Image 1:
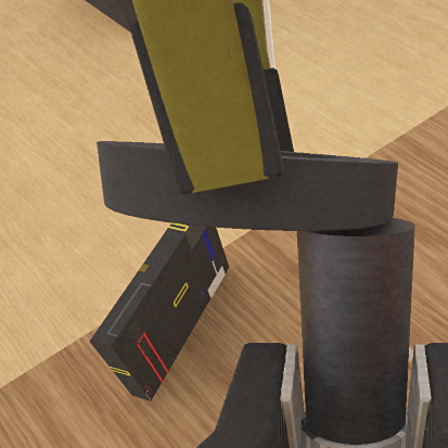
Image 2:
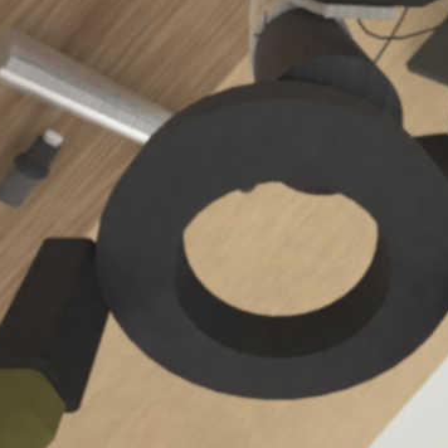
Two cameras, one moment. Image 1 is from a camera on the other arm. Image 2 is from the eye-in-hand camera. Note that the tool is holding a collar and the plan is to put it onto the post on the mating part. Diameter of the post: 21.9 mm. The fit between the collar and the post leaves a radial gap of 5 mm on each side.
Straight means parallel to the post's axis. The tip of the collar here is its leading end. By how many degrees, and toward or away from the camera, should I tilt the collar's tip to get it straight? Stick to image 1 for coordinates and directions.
2 degrees, away from the camera.
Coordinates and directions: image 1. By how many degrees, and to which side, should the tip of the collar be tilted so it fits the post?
4° to the right
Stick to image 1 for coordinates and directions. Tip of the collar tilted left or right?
Left
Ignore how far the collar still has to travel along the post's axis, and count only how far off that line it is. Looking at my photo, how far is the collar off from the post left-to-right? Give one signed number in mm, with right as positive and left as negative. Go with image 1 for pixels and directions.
-18.6 mm
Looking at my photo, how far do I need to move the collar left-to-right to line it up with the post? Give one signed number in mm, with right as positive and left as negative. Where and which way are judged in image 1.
+18.6 mm
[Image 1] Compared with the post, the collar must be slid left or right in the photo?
Right
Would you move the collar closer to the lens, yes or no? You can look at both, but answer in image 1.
Yes
